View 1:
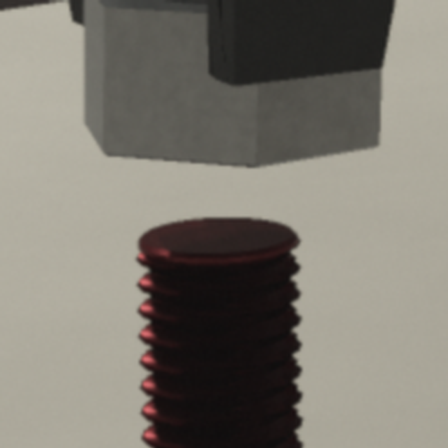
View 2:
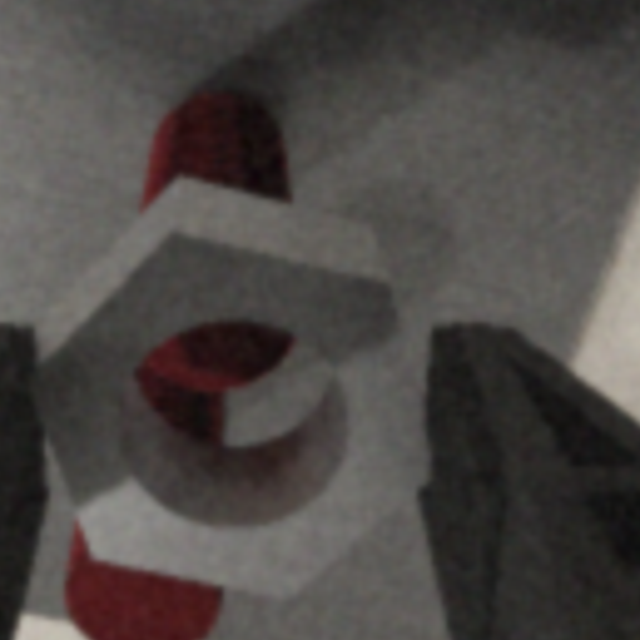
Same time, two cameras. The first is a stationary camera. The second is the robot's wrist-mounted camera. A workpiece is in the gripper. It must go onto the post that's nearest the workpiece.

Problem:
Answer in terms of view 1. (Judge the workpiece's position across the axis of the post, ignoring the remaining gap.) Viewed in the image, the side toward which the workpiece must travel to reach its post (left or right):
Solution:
Left
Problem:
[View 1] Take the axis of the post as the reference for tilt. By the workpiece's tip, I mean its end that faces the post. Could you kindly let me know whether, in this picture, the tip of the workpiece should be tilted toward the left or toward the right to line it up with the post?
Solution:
The tip should be tilted toward the right.
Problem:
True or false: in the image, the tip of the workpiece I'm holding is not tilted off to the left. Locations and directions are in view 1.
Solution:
False
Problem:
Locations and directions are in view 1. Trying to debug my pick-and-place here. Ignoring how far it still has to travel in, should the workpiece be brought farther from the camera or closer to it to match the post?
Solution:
Farther
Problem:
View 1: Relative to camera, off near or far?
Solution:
Near
